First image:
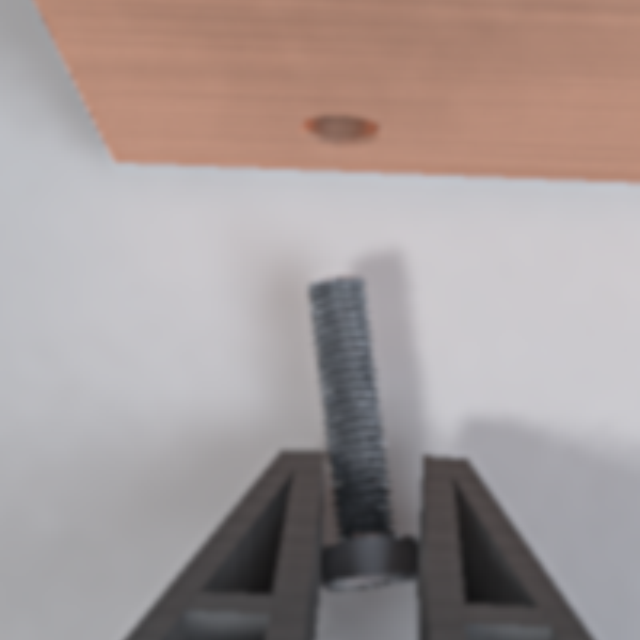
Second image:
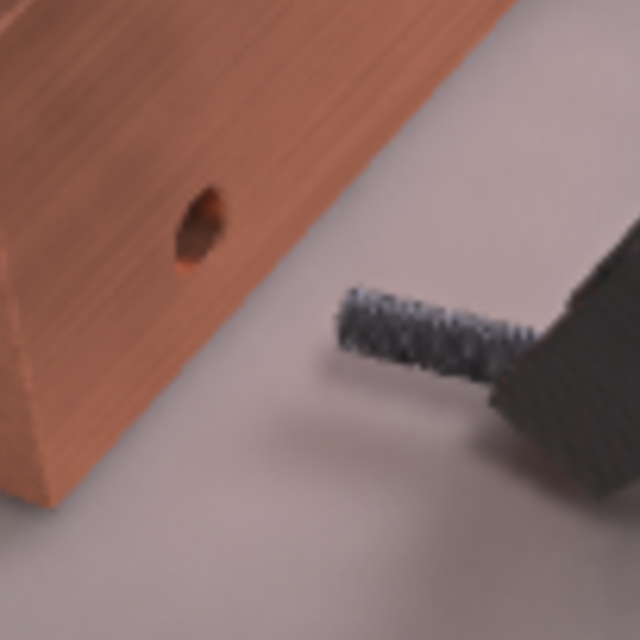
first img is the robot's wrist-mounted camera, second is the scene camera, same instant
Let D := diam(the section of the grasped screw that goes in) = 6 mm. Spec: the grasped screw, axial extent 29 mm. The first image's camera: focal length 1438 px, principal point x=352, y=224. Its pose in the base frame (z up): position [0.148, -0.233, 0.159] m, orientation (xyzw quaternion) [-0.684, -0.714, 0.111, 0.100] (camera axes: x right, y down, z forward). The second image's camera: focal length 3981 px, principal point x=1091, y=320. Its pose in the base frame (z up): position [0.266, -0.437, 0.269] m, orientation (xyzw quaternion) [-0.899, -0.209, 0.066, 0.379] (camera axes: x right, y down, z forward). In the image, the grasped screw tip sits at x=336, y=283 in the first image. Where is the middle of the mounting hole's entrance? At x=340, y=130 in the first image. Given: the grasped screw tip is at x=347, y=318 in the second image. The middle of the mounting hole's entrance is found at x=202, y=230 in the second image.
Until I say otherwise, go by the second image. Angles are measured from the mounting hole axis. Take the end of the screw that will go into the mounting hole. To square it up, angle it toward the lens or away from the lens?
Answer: Away from the lens

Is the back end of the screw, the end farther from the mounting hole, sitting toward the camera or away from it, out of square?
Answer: Away from it

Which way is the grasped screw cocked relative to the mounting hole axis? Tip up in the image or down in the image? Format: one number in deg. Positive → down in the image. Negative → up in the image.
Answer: 7

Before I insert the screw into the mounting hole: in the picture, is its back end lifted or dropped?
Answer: Lifted

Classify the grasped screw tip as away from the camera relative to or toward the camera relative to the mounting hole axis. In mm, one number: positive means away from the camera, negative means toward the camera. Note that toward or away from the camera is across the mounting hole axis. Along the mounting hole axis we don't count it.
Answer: 3.5

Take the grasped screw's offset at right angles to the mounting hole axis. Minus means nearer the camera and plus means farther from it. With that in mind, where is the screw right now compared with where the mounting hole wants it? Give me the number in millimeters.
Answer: +3.5 mm
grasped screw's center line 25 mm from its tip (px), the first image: x=367, y=542
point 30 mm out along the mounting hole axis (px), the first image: x=325, y=437
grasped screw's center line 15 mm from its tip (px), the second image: x=508, y=356
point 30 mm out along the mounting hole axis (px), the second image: x=499, y=342
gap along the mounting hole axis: 14.2 mm
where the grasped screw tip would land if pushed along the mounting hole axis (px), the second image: x=209, y=265
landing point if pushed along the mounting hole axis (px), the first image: x=342, y=146
